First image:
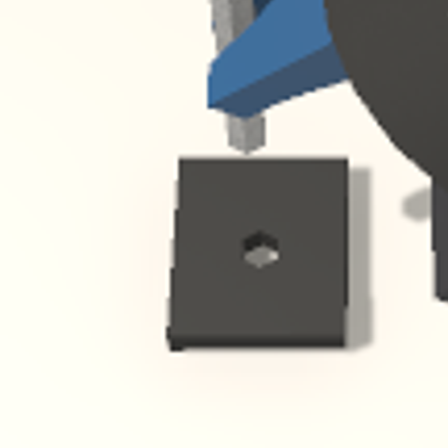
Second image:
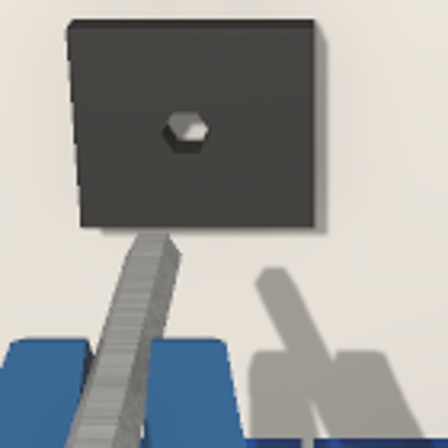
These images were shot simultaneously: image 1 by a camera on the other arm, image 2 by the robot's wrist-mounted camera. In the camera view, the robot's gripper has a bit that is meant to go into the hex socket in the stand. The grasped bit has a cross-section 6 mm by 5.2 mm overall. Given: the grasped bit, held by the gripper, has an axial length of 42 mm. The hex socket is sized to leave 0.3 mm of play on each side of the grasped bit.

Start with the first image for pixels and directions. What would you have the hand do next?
It's lined up and straight, so guide it straight in.
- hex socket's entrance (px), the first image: (259, 248)
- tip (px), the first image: (247, 138)
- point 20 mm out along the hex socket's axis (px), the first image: (253, 190)
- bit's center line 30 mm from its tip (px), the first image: (234, 25)
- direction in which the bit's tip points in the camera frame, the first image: [-0.02, 0.58, 0.81]
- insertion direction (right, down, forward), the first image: [-0.02, 0.59, 0.81]
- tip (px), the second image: (154, 253)
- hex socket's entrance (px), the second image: (185, 133)
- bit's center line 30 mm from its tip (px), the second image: (112, 407)
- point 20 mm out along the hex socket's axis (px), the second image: (170, 193)
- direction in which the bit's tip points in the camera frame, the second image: [0.00, -0.38, 0.93]
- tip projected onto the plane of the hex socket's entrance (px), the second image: (186, 132)
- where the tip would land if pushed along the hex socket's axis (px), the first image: (259, 248)
